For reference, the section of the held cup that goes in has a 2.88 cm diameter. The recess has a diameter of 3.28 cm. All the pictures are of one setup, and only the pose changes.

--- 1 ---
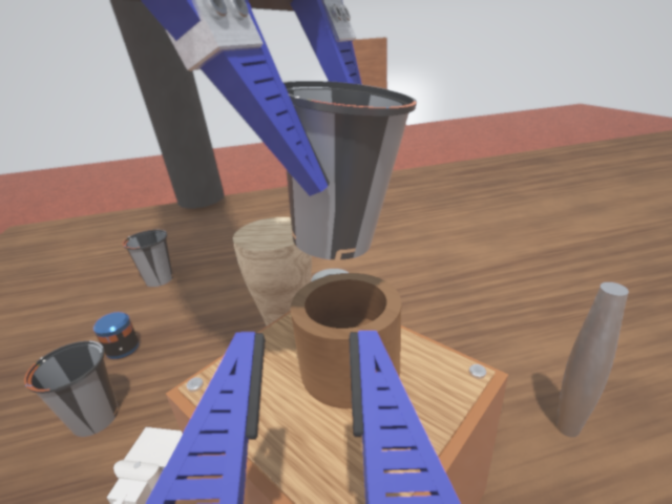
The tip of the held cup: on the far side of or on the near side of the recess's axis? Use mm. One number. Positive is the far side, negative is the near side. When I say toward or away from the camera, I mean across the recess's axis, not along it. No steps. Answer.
+2
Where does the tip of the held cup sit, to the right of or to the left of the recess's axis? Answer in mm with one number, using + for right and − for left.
-3
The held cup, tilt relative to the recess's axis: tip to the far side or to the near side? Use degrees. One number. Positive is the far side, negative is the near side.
+3
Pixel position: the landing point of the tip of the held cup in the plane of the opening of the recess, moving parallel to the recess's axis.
(337, 300)

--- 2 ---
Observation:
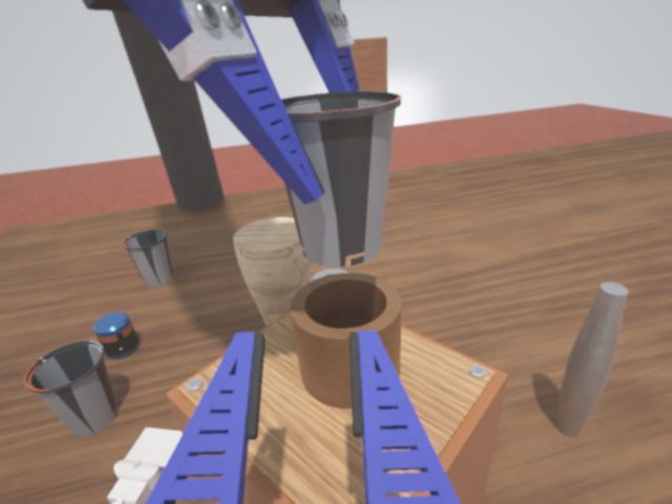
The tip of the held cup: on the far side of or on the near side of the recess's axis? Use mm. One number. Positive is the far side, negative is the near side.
0
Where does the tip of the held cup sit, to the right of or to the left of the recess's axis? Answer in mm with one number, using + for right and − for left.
0
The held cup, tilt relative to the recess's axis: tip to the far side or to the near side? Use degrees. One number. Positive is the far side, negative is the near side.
0
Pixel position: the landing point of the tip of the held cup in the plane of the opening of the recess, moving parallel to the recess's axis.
(345, 301)

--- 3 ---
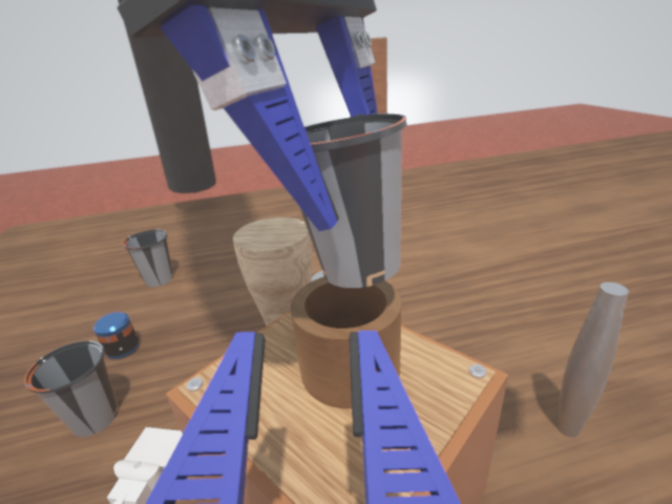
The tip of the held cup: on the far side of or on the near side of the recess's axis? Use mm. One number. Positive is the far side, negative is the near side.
-2
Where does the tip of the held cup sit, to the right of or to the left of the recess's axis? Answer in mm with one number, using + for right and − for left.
+7
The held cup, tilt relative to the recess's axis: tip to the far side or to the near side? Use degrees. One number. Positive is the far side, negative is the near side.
-2
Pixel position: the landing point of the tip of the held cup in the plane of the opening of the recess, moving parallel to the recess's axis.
(363, 303)

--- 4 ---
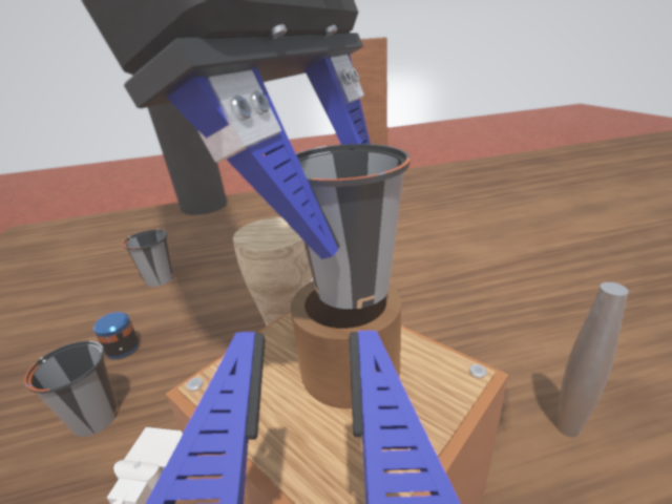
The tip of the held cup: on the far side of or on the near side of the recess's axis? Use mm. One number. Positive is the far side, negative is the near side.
+1
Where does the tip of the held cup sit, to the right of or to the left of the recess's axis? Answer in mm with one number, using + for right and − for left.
+3
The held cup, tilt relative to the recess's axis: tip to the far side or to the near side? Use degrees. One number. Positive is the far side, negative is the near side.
0
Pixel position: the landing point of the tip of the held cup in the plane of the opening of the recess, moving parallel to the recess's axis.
(353, 299)

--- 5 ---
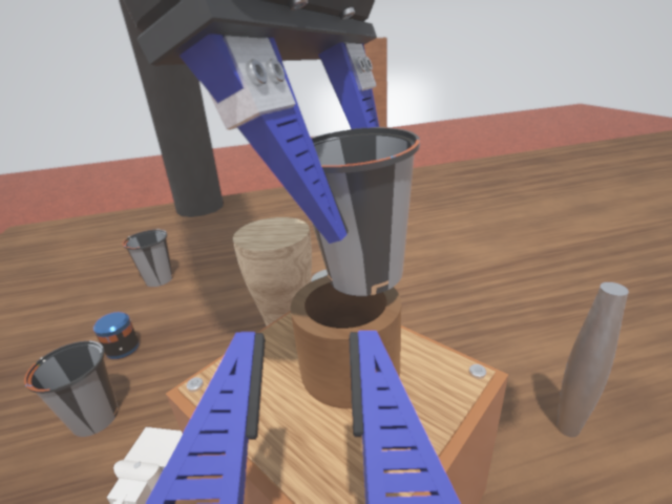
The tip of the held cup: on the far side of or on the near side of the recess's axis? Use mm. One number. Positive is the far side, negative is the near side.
+3
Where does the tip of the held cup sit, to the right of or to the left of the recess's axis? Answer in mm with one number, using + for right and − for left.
+8
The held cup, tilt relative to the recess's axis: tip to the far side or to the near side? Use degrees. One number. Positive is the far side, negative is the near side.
+2
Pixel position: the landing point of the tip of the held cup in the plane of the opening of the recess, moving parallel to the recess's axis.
(366, 296)

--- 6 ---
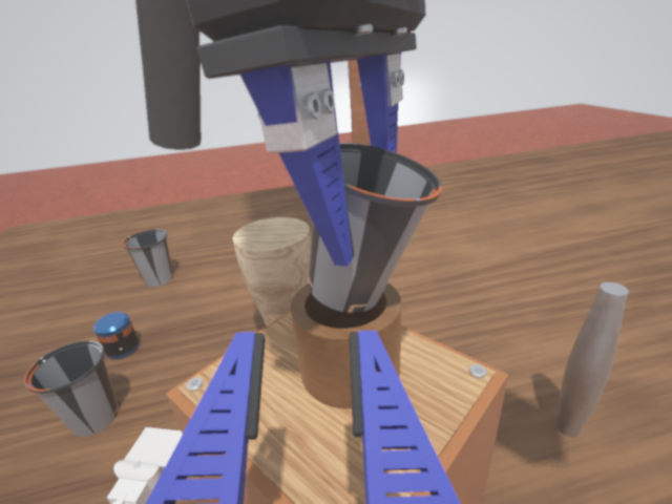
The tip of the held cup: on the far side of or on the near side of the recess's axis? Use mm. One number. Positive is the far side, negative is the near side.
+2
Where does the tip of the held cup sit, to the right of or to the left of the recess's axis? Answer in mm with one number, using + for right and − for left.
0
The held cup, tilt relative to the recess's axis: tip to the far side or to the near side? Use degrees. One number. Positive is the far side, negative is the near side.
+6
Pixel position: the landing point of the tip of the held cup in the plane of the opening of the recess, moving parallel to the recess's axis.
(344, 298)

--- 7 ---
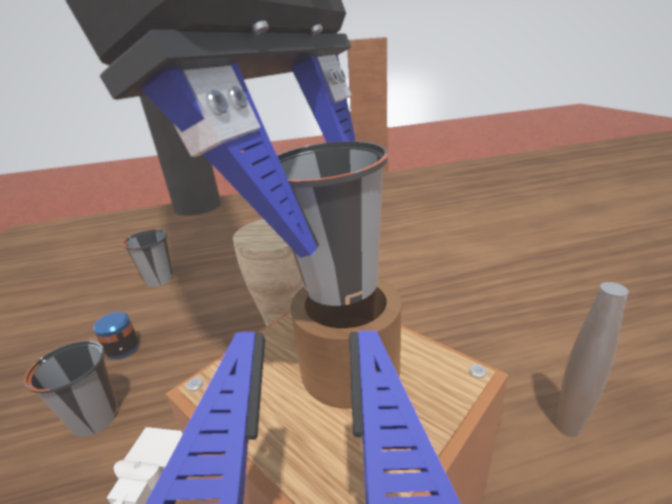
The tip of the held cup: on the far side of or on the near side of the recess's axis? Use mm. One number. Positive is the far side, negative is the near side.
+4
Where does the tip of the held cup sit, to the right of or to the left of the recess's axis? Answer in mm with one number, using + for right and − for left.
-1
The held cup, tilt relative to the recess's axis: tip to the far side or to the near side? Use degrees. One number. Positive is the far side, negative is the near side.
+1
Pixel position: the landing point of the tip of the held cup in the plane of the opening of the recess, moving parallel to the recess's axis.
(342, 296)

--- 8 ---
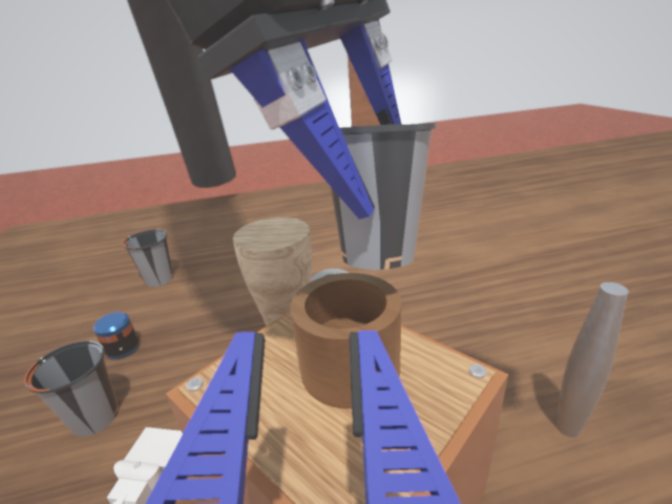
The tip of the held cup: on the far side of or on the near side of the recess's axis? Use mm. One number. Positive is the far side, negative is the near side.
+11
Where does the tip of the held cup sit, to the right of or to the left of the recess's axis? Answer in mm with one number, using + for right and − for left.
+14
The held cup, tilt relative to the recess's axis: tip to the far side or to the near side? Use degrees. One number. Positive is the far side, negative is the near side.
-11
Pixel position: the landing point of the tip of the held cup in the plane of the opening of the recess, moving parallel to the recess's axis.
(378, 285)
